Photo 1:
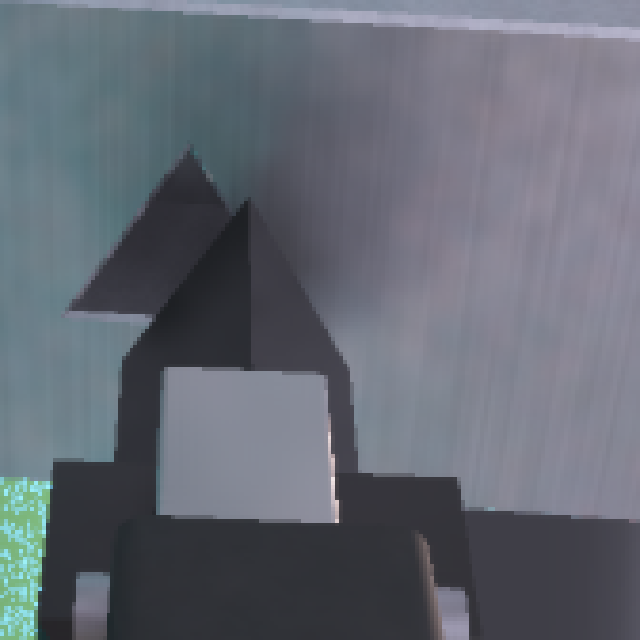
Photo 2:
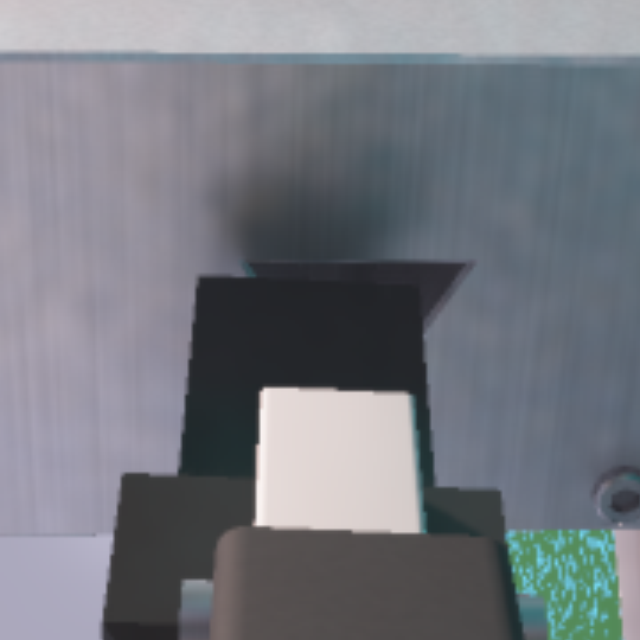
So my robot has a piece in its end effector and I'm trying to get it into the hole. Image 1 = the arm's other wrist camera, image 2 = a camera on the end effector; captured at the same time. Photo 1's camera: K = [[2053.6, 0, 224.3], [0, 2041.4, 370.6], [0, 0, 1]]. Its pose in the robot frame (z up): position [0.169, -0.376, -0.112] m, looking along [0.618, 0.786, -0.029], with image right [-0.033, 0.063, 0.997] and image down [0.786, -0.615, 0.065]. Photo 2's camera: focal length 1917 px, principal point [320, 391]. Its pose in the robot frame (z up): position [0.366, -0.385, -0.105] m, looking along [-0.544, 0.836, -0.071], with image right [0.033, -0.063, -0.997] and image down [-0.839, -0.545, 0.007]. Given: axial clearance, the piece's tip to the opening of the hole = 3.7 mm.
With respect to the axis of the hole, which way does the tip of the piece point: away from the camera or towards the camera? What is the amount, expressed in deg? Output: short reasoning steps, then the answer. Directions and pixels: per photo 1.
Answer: Tip at [240, 306]
10 mm back along its center line: [241, 374]
If it were straight, that would be at [233, 378]
The difference has a component of 4.7 px towards the camera
At about 9.46 px/mm, that's 4.7 / 9.46 = 0.5 mm
Its tail end leans asin(0.5 / 10) = 3° that way, so its tip points away from the camera
So: 3° away

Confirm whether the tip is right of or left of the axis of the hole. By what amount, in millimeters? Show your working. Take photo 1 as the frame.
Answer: Tip at [240, 306], hole at [186, 267]
Gap along the axis ≈ 3.7 mm
Pushed straight in, it lands at [242, 282]
Its miss has a component of 58.1 px right
Scale that way ≈ 11.41 px/mm
Offset = 58.1 / 11.41 = 5.1 mm
So: 5.1 mm right

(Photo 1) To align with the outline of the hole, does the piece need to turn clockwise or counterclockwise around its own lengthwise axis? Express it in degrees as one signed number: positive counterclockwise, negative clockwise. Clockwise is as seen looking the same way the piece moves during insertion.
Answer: 1

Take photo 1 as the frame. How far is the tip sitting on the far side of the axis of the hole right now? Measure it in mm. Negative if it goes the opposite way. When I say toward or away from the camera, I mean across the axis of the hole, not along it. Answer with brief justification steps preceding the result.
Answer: Photo 1: tip at [240, 306], hole at [186, 267]
Photo 2: tip at [305, 329], hole at [355, 320]
Let g be the gap along the axis, d the offset away from photo 1's camera, and s the offset to the right in photo 1
s ≈ 5.1 mm
In photo 1 it looks 2.8 mm out along the axis: 0.58 g + 0.81 d - 0.02 s = 2.8
In photo 2 it looks 0.1 mm out along the axis: 0.52 g - 0.83 d - 0.2 s = 0.1
Solving: g = 3.7 mm, d = 1.0 mm
So: 1.0

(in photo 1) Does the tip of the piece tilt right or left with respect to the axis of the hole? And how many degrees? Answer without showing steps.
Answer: 3° left

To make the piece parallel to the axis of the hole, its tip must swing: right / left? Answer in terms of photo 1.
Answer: right
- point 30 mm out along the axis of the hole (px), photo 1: [155, 493]
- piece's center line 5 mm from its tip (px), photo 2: [305, 360]
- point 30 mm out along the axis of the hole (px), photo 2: [384, 509]
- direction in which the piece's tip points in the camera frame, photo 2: [0.00, -0.58, 0.81]
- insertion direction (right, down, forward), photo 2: [-0.06, -0.54, 0.84]
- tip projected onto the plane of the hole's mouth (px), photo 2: [303, 309]
